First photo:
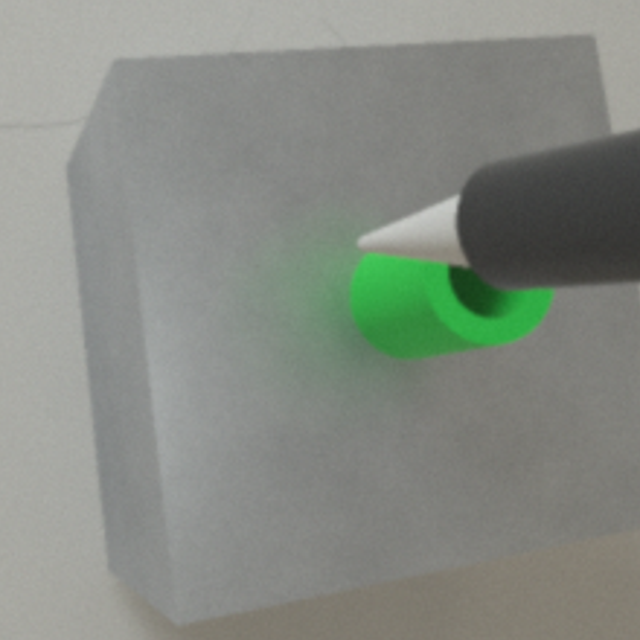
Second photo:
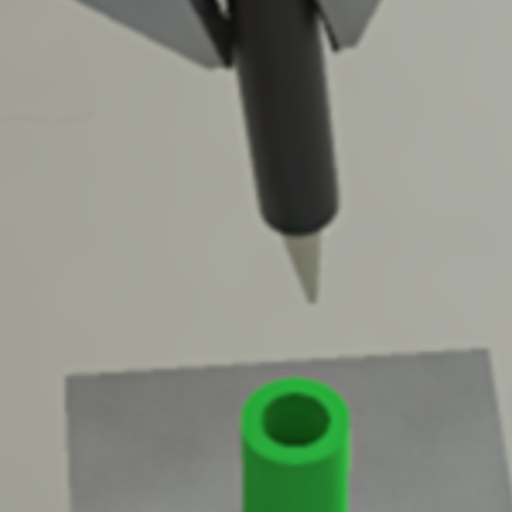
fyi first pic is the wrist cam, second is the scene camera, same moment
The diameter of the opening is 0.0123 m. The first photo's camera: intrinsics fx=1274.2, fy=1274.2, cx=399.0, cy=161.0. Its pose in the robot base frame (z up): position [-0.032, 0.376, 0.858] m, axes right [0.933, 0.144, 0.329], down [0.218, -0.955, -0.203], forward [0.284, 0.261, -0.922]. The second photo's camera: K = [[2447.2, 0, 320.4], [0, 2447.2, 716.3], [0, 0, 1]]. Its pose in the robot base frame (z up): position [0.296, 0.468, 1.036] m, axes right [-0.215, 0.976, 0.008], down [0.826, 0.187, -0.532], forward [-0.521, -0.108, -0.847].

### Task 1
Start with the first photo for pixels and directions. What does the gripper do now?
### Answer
Swing the held pipette's rear end 8° toward the top of the picture and 9° toward the viewer, pivoting on its tip. Shift the held pipette 0.91 cm toward the bottom of the picture and 1.84 cm away from the viewer. Then guide it straight in.
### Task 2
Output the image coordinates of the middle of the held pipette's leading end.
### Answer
(364, 244)
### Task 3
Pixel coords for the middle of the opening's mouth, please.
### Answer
(490, 273)
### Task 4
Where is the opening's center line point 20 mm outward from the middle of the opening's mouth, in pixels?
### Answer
(556, 252)
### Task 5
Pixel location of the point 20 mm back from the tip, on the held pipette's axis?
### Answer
(452, 232)
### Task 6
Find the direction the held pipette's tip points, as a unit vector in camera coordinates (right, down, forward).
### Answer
[-0.51, 0.12, 0.85]
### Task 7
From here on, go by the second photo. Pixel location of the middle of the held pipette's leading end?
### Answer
(312, 299)
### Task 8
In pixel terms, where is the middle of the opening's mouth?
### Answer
(295, 420)
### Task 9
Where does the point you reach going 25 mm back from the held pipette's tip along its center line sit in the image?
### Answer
(301, 221)
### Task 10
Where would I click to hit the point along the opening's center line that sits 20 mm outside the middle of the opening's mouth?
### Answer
(295, 344)
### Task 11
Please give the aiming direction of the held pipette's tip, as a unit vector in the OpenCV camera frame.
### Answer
[0.07, 0.36, 0.93]
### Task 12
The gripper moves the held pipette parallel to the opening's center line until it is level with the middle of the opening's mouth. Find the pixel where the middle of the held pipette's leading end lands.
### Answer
(312, 331)
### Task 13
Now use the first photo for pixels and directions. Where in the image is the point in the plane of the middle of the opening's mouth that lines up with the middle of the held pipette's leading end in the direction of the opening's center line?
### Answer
(344, 253)
